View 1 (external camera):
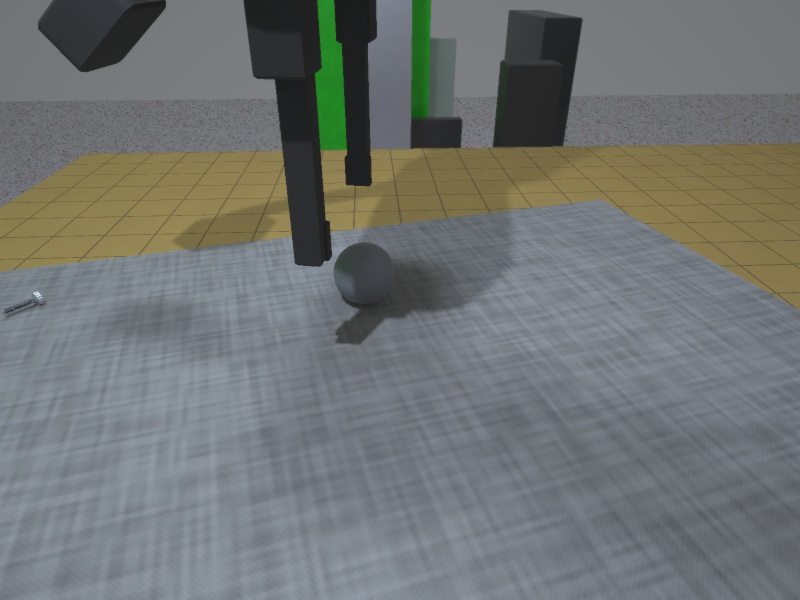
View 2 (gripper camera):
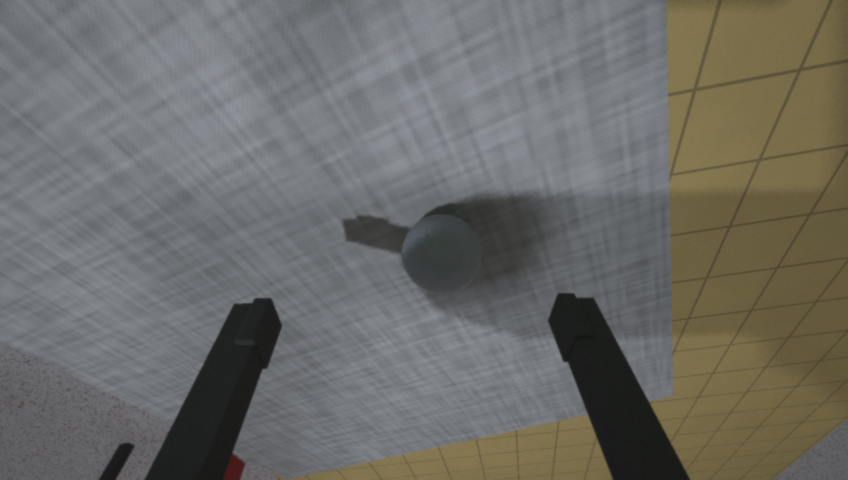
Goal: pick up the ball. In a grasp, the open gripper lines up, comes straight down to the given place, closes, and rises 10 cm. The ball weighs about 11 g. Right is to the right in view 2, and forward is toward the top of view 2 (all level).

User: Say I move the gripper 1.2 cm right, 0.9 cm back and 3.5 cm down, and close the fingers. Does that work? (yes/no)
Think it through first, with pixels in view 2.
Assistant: Open fingertips: (340, 258) and (550, 255)
Their height above the table: 1.8 cm
Way in: clear.
The fingers overlap it by 1.5 cm from their tips.
Width at the pads: 3.1 cm
Once gripped, the pads press on it about 10° from head-on.
Weight: about 11 g
Center of mass: (441, 253), 0.1 cm horizontally from the middle of where it's gripped
The pads can hold that.
Answer: yes

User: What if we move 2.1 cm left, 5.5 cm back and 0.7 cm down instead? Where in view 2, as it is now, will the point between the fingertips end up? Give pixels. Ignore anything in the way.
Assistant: (369, 382)

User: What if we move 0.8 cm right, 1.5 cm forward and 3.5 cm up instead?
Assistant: (452, 389)

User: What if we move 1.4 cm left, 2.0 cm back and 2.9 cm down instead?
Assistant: (383, 287)

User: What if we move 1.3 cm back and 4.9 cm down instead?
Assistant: (415, 243)
